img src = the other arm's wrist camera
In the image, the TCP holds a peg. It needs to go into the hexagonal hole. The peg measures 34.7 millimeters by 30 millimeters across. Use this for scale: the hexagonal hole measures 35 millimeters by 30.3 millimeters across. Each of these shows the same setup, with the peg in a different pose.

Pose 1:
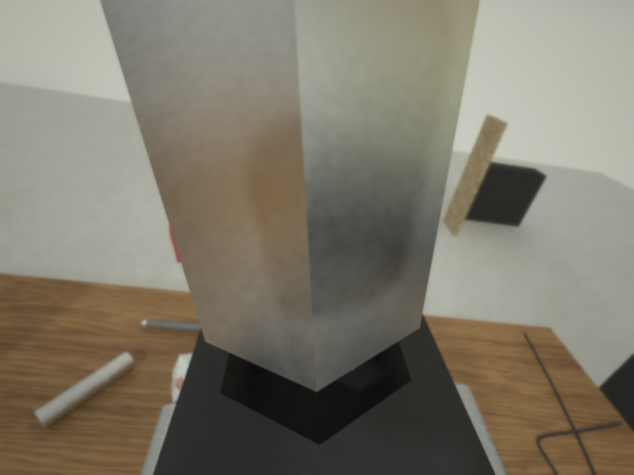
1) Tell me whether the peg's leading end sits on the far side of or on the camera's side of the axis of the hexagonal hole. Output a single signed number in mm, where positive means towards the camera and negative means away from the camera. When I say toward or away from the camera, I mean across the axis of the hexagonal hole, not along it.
0.0
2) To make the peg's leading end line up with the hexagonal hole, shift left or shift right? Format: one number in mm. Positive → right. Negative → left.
0.0
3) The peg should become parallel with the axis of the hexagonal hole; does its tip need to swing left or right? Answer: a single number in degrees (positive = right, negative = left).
0
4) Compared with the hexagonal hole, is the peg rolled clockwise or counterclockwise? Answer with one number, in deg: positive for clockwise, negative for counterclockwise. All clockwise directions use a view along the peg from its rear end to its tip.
0
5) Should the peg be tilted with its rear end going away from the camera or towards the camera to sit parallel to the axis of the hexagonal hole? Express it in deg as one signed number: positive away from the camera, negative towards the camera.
0
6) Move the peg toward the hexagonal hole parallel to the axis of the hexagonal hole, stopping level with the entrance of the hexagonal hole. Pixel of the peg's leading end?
(314,342)

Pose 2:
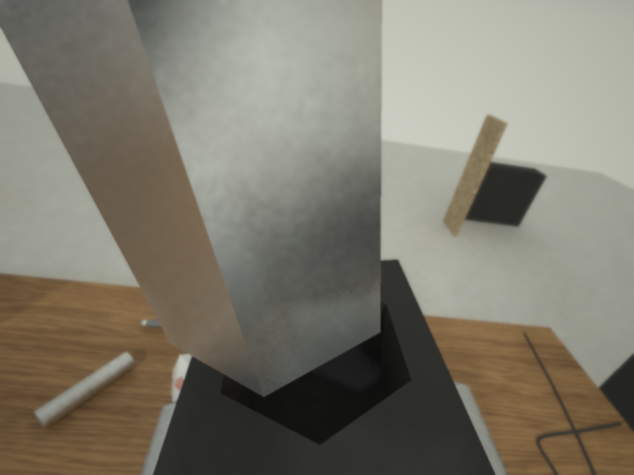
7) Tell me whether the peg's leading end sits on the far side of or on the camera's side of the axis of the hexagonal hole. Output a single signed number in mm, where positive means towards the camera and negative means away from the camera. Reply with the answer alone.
-0.6
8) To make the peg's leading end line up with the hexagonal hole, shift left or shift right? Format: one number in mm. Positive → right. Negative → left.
5.1
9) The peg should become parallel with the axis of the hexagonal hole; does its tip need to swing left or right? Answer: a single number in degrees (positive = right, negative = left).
-4
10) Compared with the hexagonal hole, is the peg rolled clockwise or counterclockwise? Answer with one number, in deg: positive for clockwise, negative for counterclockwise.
4
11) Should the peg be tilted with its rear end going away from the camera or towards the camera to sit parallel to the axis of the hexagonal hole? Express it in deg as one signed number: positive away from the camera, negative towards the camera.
2
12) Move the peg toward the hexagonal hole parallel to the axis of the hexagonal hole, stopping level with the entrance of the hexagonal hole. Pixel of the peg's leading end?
(285,343)

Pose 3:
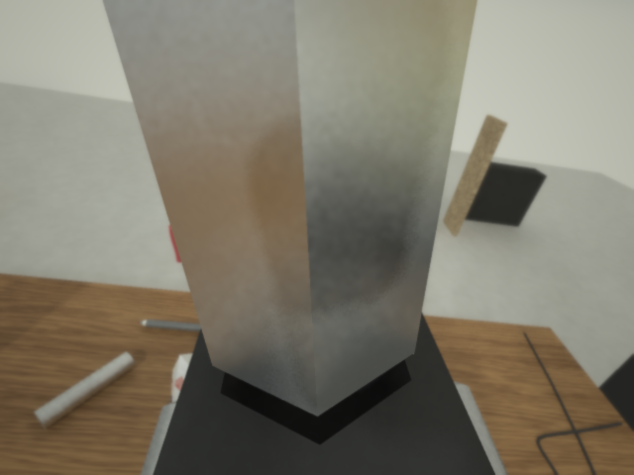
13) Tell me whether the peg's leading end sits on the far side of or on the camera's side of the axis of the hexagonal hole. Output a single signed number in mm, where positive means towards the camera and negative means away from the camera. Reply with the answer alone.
-0.1
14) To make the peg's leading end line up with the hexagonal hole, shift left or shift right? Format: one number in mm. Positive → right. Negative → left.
0.1
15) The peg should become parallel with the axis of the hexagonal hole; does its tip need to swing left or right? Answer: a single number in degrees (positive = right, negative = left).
0
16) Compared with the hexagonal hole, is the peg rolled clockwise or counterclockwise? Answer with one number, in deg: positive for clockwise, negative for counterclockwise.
0
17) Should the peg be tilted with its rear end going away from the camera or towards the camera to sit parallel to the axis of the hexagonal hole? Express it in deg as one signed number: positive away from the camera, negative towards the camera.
0
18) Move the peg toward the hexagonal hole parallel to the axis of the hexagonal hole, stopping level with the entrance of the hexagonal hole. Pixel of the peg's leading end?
(313,342)

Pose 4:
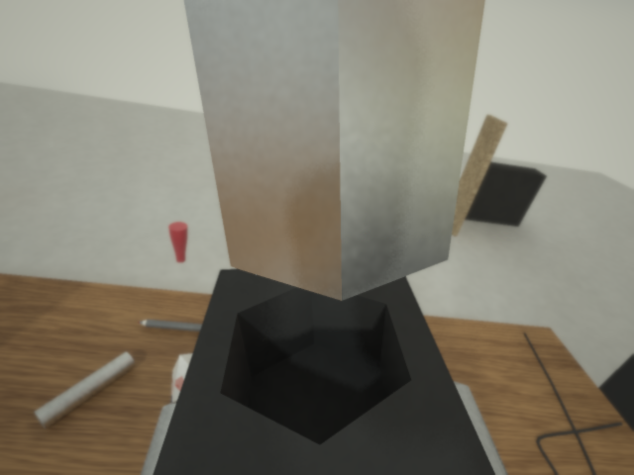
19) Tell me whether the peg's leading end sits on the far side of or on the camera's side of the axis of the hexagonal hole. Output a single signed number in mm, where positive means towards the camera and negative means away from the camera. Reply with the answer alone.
-4.7
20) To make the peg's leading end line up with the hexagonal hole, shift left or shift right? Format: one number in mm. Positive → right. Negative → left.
-4.2
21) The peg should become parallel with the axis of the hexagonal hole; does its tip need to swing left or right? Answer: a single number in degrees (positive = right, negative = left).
0
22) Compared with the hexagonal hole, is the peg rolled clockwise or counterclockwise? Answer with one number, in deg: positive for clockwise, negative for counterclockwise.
3
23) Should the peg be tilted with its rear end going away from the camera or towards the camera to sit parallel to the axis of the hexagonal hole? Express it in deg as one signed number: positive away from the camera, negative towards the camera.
-7
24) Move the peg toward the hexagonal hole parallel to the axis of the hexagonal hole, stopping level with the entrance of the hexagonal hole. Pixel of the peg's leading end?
(336,322)

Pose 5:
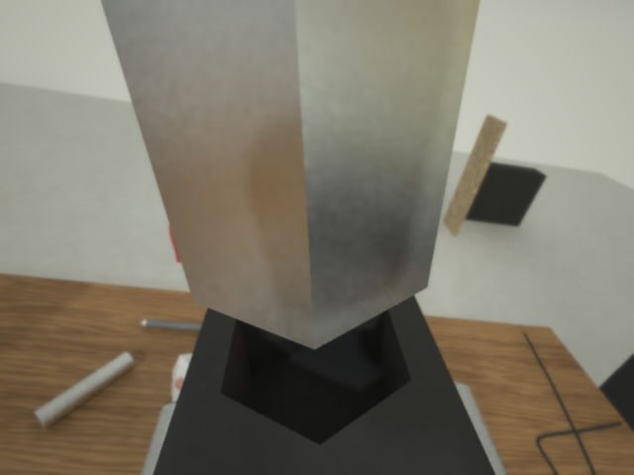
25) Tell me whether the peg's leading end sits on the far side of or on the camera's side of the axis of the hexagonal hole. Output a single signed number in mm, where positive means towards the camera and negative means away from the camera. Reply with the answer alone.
0.0
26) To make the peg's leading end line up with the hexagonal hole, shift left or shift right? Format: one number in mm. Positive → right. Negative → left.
0.0
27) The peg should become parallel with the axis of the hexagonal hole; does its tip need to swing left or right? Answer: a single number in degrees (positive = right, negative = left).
0
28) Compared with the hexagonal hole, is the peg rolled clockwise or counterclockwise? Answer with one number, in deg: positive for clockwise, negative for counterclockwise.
0
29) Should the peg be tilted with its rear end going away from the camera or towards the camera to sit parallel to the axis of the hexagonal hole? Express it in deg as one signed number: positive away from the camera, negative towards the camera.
0
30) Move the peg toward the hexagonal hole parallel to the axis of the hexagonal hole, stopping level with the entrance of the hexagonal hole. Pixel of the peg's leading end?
(314,342)

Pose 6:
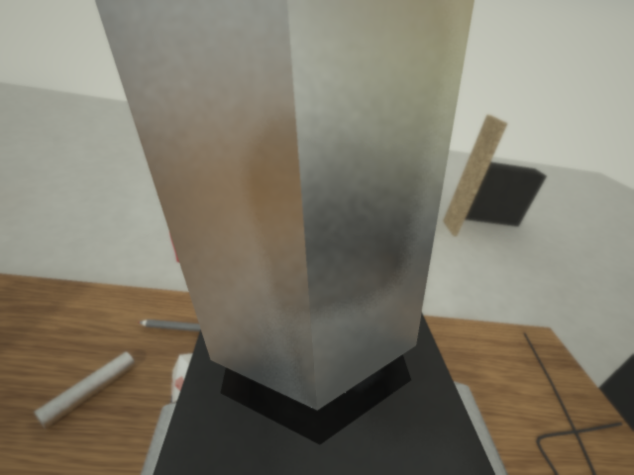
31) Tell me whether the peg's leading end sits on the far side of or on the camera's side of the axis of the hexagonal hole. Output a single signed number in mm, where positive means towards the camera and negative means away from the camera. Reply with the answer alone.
0.0
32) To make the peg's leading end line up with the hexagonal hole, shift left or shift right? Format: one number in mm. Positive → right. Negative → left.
0.1
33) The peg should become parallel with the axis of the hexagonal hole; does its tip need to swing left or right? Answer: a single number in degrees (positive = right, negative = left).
0
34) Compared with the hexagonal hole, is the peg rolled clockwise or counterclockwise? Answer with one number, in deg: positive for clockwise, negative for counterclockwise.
0
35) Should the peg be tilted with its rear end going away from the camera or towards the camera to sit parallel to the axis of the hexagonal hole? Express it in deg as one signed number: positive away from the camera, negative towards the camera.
0
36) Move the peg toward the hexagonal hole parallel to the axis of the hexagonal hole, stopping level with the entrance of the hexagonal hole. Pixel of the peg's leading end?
(313,342)

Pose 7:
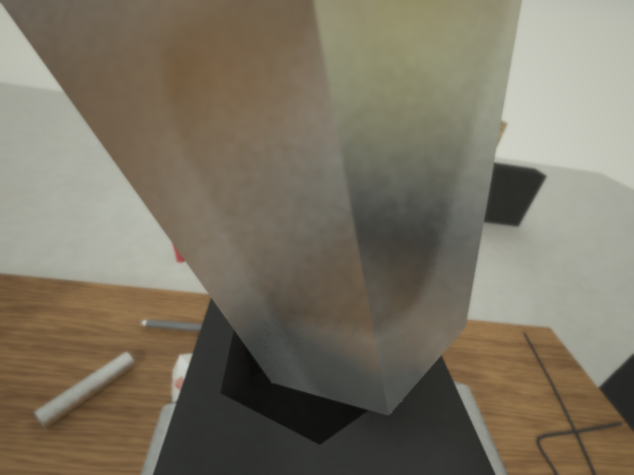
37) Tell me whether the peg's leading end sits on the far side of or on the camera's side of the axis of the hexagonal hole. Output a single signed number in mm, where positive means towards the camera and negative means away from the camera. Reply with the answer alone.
-0.5
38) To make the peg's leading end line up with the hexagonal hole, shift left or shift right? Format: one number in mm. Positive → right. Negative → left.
-6.9
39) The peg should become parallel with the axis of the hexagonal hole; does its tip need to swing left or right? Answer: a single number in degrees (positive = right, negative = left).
-10
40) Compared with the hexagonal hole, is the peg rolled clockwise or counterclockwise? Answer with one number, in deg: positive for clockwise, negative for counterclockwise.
-6
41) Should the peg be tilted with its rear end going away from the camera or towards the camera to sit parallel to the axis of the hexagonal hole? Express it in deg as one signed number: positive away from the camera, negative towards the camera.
12
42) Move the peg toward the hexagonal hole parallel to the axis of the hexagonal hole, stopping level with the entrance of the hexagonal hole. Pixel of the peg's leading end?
(352,340)

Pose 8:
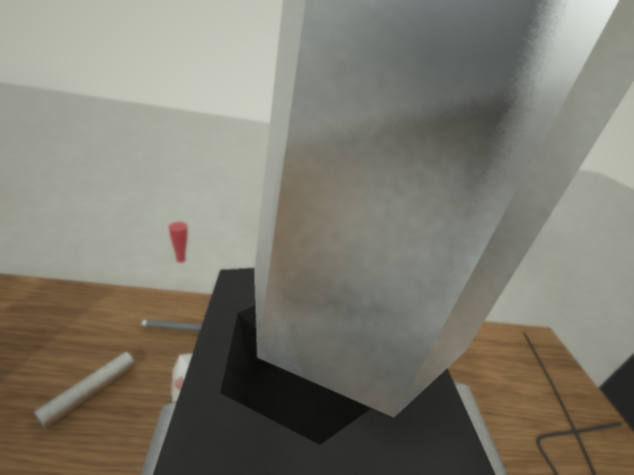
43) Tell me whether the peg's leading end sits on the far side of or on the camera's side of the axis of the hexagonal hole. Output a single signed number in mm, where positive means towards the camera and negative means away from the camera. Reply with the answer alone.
2.5
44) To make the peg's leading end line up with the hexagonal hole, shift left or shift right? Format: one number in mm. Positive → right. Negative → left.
-6.6
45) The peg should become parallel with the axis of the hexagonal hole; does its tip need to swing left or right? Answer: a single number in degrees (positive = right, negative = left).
12
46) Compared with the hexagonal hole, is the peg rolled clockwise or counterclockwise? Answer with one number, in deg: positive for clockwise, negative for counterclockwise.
-7
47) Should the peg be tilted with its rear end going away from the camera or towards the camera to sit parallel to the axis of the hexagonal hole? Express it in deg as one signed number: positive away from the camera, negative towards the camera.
-1
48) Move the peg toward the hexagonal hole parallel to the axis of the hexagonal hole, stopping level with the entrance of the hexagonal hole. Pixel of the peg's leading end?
(351,354)
